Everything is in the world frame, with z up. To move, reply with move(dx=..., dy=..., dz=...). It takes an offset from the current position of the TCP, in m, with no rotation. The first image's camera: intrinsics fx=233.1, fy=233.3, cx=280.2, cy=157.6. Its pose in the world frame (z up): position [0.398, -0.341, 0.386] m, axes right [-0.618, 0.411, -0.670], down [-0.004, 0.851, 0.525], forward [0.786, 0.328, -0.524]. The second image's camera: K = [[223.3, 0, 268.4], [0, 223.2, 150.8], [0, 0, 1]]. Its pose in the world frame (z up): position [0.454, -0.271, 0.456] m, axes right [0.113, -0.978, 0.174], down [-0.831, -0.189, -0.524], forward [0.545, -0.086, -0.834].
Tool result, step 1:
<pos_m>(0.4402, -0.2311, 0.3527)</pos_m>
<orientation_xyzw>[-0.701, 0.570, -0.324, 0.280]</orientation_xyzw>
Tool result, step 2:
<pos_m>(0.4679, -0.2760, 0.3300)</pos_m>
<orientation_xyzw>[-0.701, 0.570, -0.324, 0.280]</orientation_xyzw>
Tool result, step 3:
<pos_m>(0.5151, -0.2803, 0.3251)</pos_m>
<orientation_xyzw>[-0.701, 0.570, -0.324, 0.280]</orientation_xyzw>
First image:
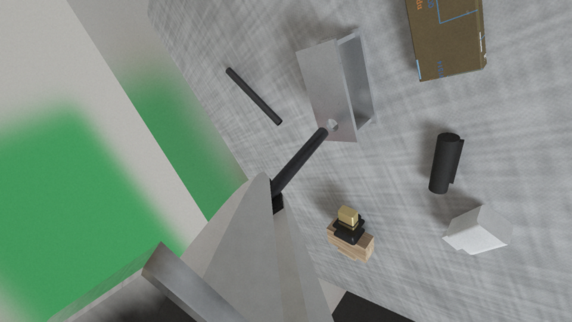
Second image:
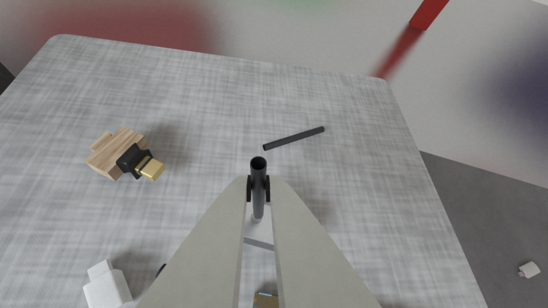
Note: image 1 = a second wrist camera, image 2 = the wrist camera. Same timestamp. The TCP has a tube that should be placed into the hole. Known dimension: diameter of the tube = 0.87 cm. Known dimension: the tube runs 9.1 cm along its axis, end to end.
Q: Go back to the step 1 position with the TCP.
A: move(dx=-0.0749, dy=0.0492, dz=0.0276)
